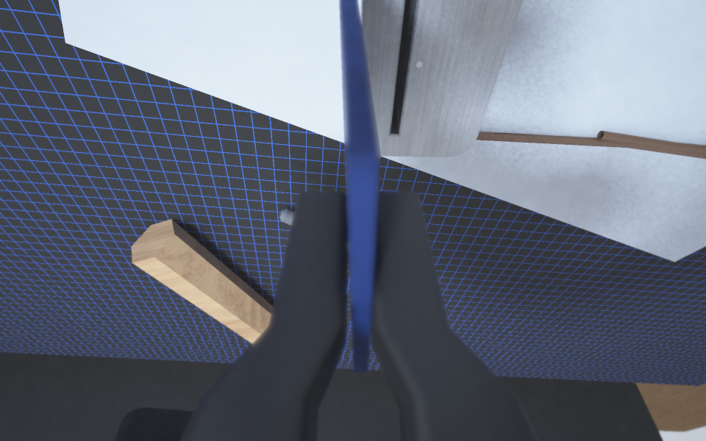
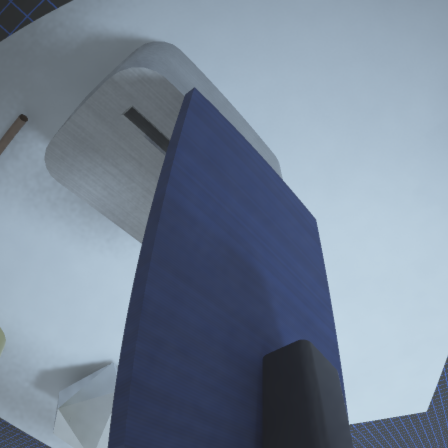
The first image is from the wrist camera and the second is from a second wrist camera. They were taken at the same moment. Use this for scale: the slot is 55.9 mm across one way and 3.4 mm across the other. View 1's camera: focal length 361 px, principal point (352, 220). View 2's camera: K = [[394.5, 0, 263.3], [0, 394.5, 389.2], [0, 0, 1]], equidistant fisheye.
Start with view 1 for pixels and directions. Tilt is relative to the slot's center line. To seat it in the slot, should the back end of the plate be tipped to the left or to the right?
left
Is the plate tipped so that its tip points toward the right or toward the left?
Its tip points toward the left.
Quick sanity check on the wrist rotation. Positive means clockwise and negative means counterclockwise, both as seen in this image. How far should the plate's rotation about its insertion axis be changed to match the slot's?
2°
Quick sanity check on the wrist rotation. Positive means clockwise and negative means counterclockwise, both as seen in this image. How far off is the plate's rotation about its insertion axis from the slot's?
-2°
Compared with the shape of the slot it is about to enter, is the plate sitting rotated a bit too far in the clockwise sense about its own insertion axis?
No
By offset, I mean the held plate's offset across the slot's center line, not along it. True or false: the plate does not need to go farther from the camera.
False
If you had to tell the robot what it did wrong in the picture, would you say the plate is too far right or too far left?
I'd say it's too far left.
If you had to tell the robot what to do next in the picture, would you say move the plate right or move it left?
I'd say move it right.
